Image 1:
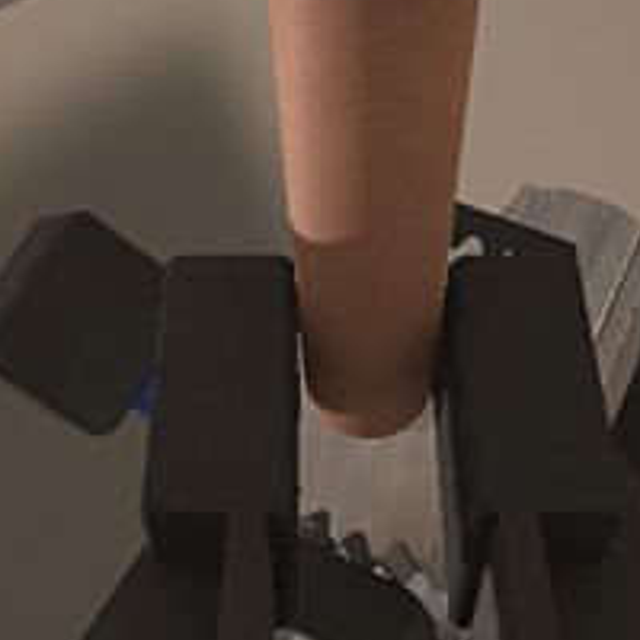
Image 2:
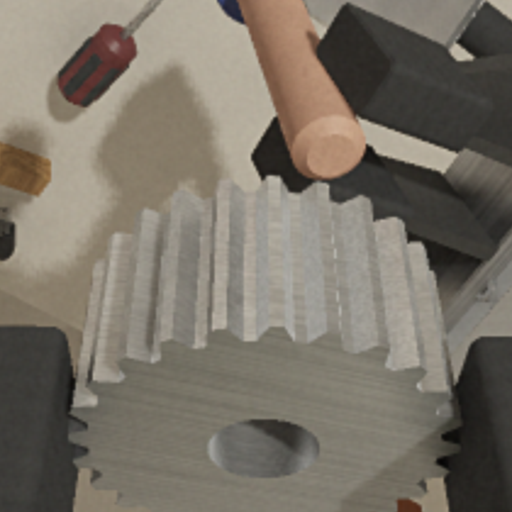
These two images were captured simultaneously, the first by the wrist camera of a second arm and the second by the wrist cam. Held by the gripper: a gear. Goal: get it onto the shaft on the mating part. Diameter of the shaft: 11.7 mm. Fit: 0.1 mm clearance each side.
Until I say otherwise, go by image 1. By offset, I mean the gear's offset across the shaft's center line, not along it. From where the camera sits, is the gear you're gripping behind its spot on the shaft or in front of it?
Behind
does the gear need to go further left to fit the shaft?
yes
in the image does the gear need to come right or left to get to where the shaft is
left
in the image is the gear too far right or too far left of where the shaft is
too far right
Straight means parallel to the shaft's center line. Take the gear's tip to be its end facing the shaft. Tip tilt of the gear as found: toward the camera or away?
As found, the tip is tilted 6.1° toward the camera.
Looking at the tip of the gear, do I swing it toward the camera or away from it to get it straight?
Away
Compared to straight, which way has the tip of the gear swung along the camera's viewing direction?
Toward the camera
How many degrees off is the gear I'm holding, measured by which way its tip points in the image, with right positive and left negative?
-9.1°
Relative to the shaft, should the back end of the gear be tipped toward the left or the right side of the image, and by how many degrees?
Toward the left side, 9.1 degrees
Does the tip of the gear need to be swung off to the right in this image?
Yes.
